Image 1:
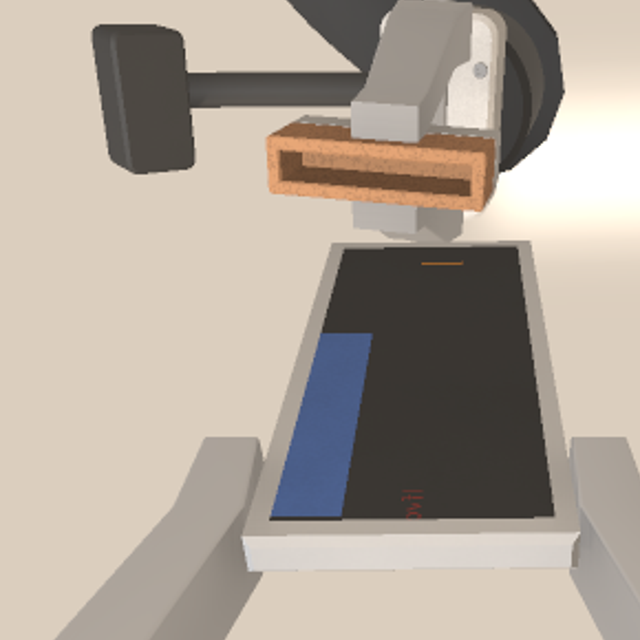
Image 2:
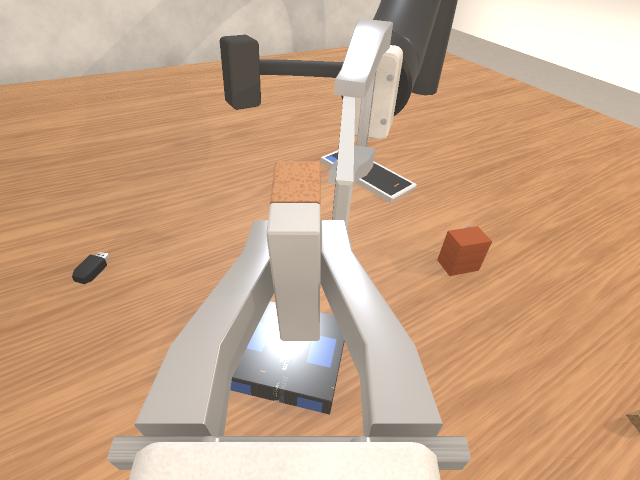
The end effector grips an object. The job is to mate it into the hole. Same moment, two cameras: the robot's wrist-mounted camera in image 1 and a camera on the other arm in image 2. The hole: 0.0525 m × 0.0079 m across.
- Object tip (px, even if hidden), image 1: (431, 253)
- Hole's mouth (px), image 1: (374, 174)
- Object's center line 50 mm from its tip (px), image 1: (426, 338)
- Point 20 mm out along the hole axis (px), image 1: (355, 191)
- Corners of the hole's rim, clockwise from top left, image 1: (279, 150), (471, 166), (470, 197), (280, 181)
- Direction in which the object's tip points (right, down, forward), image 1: [0.00, -0.58, 0.81]
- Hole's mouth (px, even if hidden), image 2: (300, 224)
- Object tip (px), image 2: (339, 233)
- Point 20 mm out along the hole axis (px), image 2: (302, 190)
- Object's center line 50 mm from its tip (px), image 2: (342, 177)
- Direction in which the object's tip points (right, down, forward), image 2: [-0.07, 0.61, -0.79]
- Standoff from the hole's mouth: 13.0 mm
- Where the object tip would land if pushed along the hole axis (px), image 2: (340, 255)
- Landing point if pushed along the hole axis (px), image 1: (440, 239)

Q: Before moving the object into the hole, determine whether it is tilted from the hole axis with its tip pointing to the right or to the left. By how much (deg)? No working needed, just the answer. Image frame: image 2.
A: Left, 4 degrees

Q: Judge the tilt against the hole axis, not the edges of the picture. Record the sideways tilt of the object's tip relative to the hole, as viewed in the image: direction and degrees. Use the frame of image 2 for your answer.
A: Left, 4°

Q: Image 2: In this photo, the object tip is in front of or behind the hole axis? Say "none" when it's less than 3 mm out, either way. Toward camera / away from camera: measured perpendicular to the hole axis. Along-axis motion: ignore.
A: Behind

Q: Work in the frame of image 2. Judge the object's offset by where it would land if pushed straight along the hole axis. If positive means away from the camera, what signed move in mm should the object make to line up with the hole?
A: -18.5 mm

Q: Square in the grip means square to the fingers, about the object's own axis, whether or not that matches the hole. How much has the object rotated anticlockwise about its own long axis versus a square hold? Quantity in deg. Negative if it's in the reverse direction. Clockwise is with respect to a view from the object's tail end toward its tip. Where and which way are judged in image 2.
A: 1

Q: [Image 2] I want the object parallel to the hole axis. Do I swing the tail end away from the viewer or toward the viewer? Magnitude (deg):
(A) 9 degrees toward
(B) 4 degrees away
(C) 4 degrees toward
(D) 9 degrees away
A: A

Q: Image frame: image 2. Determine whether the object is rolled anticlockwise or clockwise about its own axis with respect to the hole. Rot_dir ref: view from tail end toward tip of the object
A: Anticlockwise
